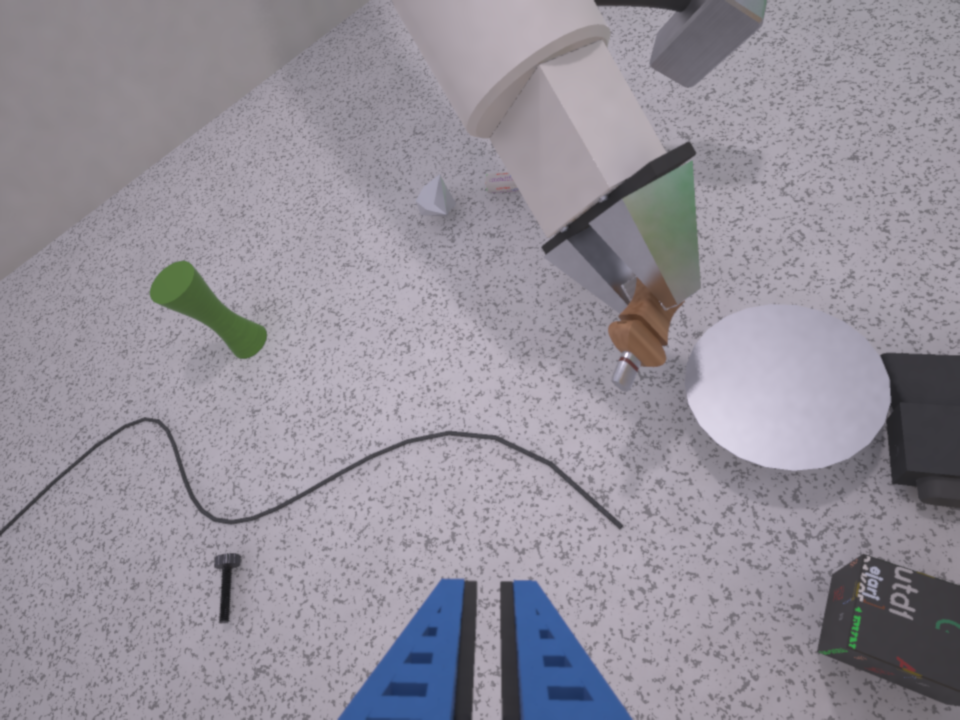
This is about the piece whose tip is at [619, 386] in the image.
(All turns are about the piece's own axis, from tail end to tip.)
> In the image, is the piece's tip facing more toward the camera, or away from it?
Toward
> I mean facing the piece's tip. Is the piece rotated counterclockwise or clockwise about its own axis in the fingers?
Clockwise
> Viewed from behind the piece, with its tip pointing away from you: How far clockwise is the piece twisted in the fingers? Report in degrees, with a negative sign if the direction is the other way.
-20
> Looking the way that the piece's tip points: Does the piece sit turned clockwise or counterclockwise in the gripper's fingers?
Counterclockwise
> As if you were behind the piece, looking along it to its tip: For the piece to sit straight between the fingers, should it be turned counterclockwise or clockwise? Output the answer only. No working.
Clockwise
